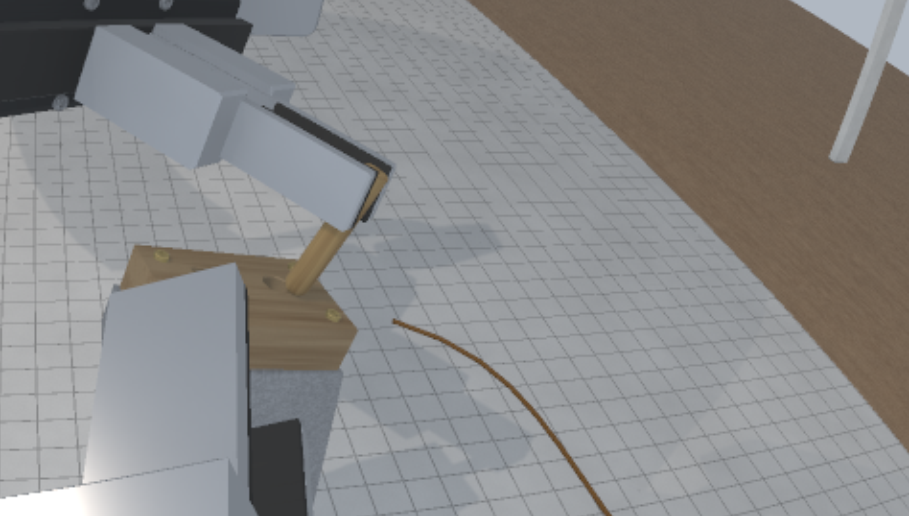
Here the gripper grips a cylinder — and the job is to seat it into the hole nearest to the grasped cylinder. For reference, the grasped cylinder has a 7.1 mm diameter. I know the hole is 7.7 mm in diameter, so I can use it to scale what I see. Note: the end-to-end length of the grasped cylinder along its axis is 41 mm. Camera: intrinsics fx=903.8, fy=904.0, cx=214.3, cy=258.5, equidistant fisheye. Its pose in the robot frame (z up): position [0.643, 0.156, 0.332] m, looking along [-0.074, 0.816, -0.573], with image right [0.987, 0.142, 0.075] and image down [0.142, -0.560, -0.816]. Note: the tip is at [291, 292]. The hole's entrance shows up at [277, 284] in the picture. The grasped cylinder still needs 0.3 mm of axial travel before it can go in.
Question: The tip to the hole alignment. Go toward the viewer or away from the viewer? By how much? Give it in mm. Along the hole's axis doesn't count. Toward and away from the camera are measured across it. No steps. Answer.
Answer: 1.4 mm away
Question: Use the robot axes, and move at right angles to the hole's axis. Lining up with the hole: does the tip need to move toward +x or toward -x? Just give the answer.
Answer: -x
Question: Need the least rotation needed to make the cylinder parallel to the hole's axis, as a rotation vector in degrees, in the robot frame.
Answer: [-2, -9, 2]
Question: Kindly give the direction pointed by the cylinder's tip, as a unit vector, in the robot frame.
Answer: [-0.40, -0.10, -0.91]
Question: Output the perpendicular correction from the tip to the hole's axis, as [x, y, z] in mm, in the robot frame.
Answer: [-4.0, 2.1, 0.7]
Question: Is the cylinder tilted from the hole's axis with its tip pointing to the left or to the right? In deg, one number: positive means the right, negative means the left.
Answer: -10
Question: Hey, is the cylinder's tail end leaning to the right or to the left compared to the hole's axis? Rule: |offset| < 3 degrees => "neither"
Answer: right
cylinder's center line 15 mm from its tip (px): [321, 250]
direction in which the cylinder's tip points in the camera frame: [-0.48, 0.74, 0.47]
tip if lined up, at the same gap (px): [277, 283]
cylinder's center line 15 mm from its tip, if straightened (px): [313, 244]
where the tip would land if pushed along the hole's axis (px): [291, 293]
